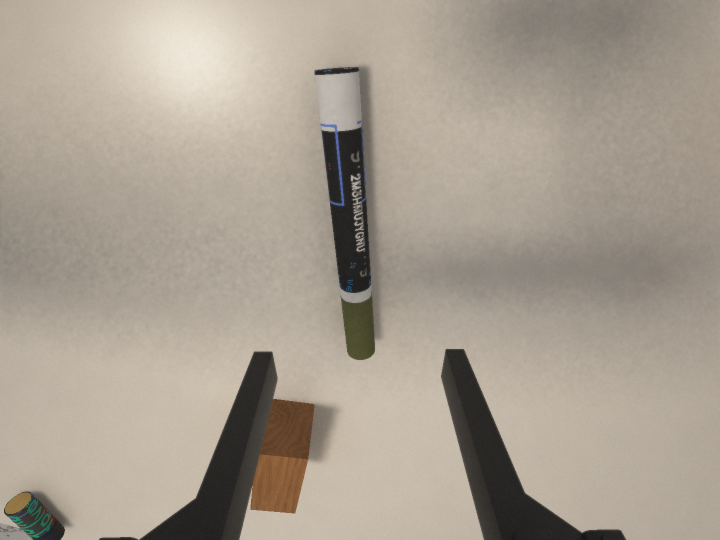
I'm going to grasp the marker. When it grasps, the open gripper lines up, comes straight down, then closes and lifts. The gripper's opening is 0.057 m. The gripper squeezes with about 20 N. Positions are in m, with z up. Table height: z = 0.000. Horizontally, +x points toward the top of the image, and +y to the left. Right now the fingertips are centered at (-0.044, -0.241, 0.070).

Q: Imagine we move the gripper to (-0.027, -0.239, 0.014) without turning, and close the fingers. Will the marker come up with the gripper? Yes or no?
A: No

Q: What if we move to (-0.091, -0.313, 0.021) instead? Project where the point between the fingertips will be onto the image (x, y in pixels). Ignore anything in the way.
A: (494, 355)

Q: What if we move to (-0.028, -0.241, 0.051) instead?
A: (358, 293)

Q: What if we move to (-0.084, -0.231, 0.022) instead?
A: (339, 348)

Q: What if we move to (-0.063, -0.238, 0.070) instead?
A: (352, 400)
